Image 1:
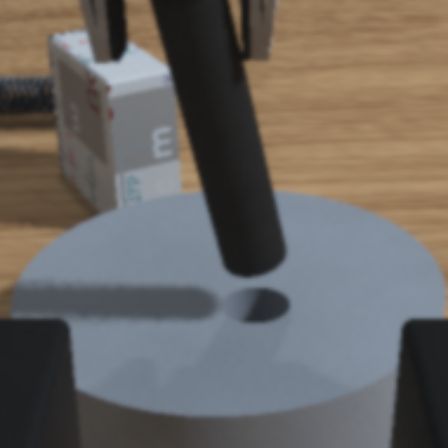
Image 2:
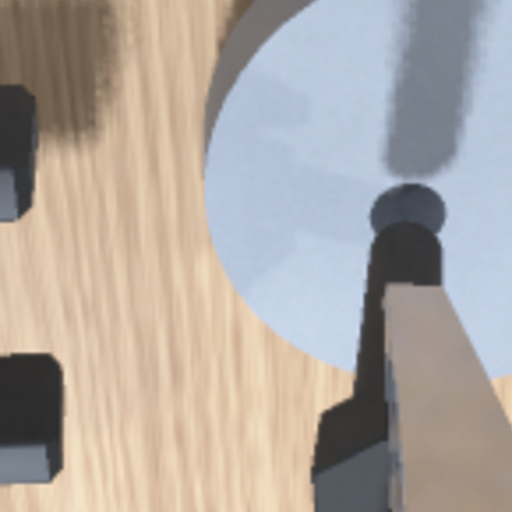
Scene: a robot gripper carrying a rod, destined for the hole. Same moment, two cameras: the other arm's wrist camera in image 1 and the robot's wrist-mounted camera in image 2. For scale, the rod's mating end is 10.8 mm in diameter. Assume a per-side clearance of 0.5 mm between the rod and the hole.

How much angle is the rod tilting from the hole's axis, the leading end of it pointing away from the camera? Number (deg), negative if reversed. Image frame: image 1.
9
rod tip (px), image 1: (254, 256)
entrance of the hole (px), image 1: (255, 304)
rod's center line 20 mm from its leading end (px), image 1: (229, 155)
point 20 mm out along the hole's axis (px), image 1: (252, 198)
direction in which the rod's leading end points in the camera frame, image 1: [0.20, 0.78, 0.59]
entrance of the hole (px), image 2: (408, 216)
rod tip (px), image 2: (406, 255)
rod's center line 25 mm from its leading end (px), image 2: (401, 336)
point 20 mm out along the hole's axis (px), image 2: (425, 295)
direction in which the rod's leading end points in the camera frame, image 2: [0.15, -0.51, 0.85]
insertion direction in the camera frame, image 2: [-0.01, -0.65, 0.76]
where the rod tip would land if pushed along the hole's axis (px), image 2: (398, 216)
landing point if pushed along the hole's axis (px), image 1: (256, 309)
